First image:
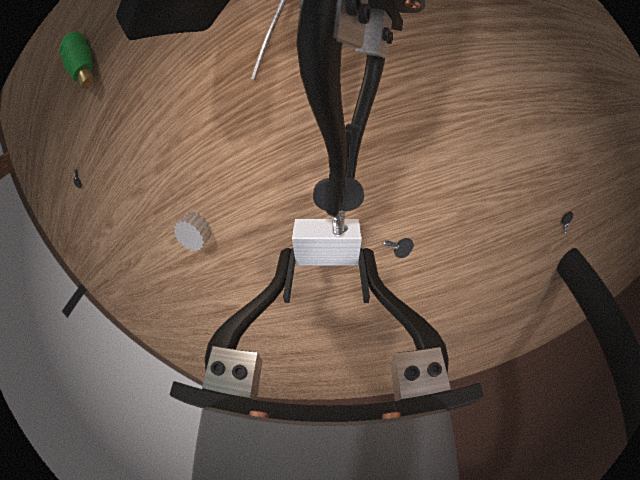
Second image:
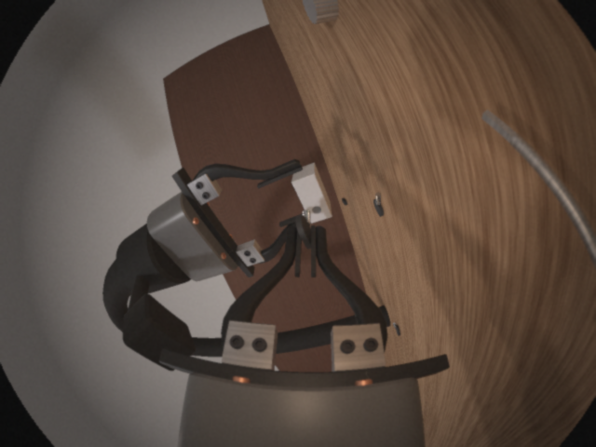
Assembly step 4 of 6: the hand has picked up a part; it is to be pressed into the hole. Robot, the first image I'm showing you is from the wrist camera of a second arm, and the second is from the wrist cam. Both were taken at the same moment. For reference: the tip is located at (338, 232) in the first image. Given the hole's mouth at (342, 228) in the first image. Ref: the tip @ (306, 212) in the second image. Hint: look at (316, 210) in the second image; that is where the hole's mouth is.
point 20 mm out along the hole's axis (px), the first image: (343, 190)
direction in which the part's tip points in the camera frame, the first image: [0.02, 0.72, 0.69]
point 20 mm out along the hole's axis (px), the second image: (317, 230)
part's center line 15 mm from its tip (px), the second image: (305, 227)
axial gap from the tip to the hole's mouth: 3 mm
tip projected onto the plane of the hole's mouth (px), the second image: (306, 210)
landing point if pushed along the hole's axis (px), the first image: (338, 236)

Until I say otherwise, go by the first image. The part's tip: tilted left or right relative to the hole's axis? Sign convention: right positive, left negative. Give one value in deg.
+1.1

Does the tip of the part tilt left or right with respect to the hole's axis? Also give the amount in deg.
1.1° right

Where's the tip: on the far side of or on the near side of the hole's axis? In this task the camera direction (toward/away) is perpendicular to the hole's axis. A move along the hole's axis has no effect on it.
near side

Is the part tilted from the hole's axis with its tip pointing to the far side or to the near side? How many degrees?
0.7° to the near side
